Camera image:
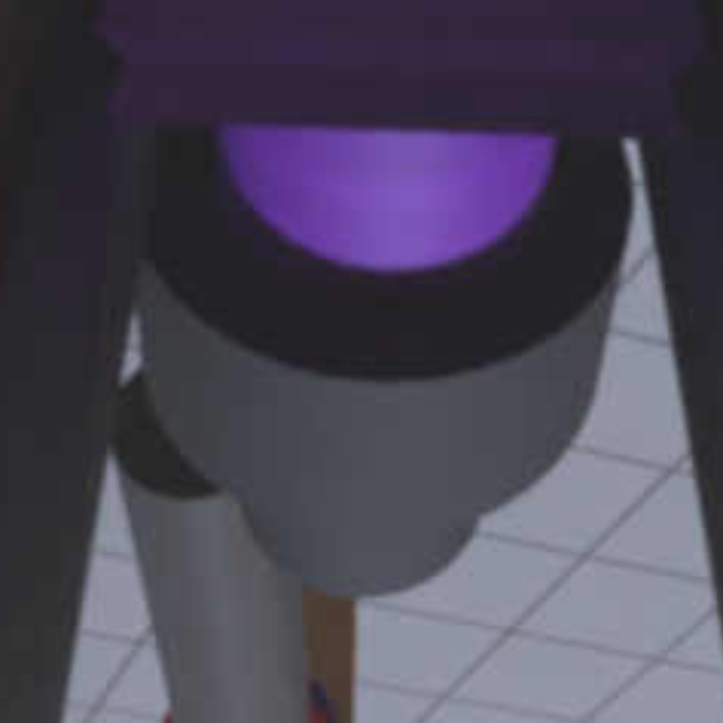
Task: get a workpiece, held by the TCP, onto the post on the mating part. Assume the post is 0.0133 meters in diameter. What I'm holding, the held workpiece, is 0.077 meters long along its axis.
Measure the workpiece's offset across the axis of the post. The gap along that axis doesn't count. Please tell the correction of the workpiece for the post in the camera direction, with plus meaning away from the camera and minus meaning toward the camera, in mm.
+7.6 mm
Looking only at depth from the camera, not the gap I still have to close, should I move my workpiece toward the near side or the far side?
Toward the far side.
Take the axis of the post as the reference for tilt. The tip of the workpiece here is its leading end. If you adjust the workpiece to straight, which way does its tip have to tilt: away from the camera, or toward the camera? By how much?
Away from the camera, 2 degrees
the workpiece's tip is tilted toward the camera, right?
yes
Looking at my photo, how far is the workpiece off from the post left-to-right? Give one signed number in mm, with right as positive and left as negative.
+11.7 mm
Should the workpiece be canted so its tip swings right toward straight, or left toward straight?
Right
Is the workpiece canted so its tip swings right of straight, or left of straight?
Left
